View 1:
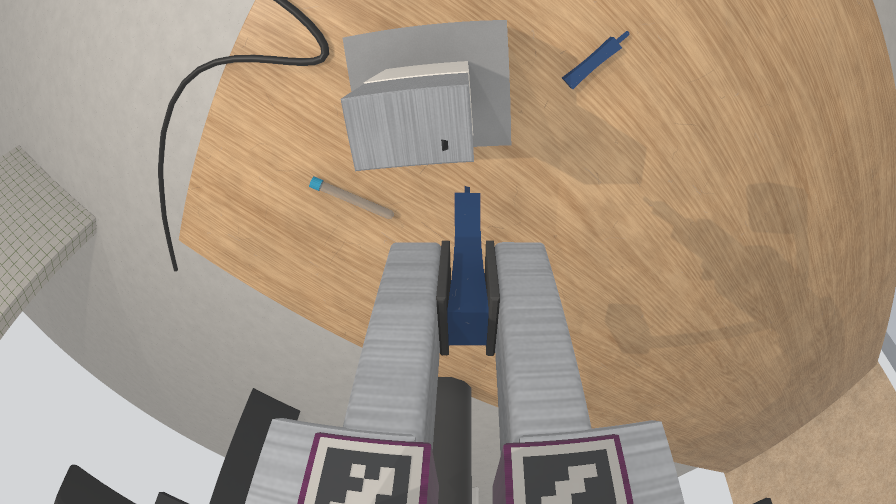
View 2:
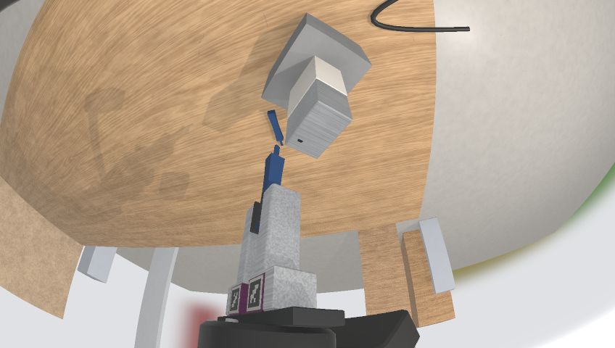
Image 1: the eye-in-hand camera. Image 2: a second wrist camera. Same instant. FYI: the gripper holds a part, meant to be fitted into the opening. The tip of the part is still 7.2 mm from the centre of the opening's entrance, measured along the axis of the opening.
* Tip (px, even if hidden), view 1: (467, 188)
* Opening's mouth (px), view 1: (444, 145)
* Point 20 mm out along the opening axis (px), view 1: (441, 164)
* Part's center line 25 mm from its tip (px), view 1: (467, 222)
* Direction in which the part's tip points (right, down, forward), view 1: [0.04, -0.59, 0.81]
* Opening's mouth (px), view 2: (300, 140)
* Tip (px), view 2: (277, 145)
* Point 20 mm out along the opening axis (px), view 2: (299, 159)
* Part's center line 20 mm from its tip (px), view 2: (274, 164)
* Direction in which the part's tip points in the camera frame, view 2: [0.00, -0.76, 0.65]
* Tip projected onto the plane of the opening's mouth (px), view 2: (277, 139)
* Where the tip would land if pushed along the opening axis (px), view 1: (466, 180)

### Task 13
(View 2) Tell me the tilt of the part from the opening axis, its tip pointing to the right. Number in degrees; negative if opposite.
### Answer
0

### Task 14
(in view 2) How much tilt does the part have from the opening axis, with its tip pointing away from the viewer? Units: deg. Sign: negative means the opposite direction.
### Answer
0
